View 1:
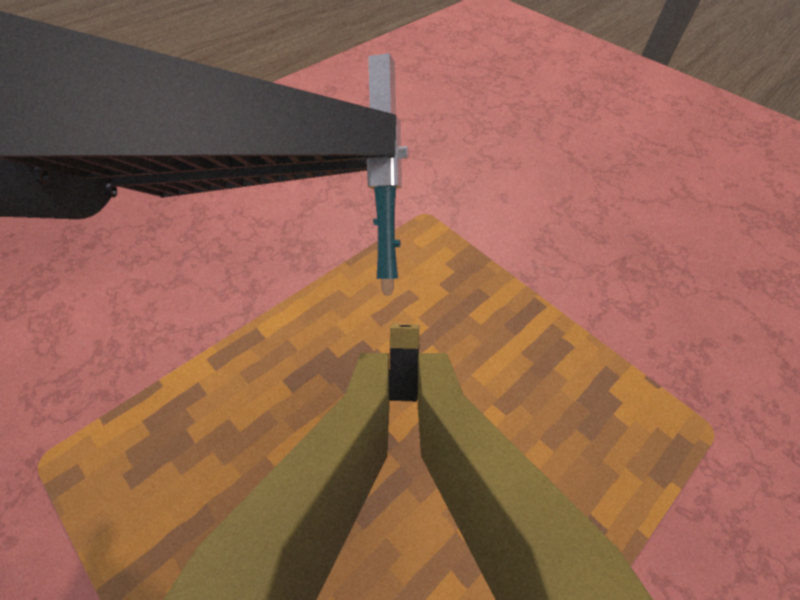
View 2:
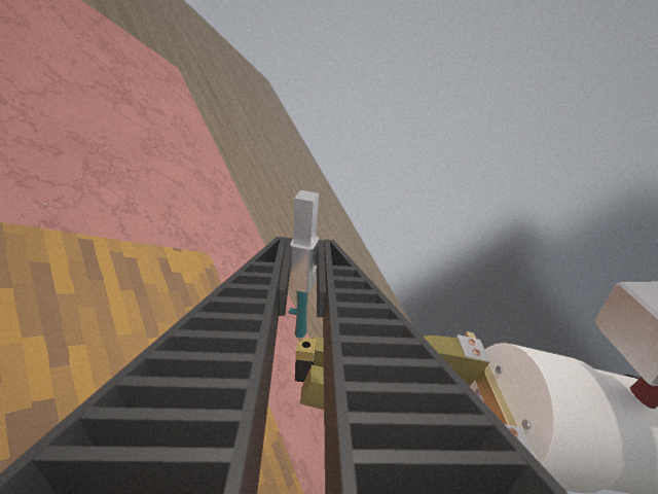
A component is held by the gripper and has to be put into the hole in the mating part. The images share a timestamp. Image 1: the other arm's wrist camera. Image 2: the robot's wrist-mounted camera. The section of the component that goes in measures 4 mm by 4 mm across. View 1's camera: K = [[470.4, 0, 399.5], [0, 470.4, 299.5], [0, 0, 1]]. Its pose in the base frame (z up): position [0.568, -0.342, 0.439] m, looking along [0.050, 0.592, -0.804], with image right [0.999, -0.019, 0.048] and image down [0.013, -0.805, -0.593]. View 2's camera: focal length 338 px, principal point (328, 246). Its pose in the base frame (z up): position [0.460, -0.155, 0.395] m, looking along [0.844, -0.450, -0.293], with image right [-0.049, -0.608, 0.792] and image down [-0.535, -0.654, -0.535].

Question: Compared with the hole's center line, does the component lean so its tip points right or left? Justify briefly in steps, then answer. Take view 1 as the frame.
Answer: Tip at (387, 295)
50 mm back along its center line: (383, 140)
If it were straight, that would be at (390, 139)
The difference has a component of 6.3 px left
At about 3.11 px/mm, that's 6.3 / 3.11 = 2.0 mm
Its rear end leans asin(2.0 / 50) = 2° that way, so its tip points right
So: right
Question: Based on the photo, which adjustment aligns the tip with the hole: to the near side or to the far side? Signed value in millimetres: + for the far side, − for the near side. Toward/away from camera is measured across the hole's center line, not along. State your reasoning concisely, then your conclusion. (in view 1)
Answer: View 1: tip at (387, 295), hole at (405, 326)
View 2: tip at (300, 339), hole at (306, 344)
Let g be the gap along the axis, d the offset away from view 1's camera, and s the offset to the right in view 1
s ≈ -6.0 mm
In view 1 it looks 10.1 mm out along the axis: 0.99 g + 0.16 d = 10.1
In view 2 it looks -2.9 mm across the axis (right is positive): -1.0 d = -2.9
Solving: g = 9.7 mm, d = 2.9 mm
So: -2.9
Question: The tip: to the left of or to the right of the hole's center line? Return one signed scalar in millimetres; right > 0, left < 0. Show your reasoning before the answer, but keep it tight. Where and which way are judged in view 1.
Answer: Tip at (387, 295), hole at (405, 326)
Gap along the axis ≈ 9.8 mm
Pushed straight in, it lands at (387, 324)
Its miss has a component of 18.0 px left
Scale that way ≈ 3.02 px/mm
Offset = 18.0 / 3.02 = 6.0 mm
So: -6.0
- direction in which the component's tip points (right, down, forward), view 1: [0.02, 1.00, 0.10]
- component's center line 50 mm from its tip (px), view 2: (304, 254)
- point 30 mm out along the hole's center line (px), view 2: (309, 299)
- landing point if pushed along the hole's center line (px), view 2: (299, 353)
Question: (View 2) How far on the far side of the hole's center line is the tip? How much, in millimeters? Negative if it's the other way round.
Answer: -5.9
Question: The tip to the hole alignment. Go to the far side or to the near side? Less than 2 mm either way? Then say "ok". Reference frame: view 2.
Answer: far side
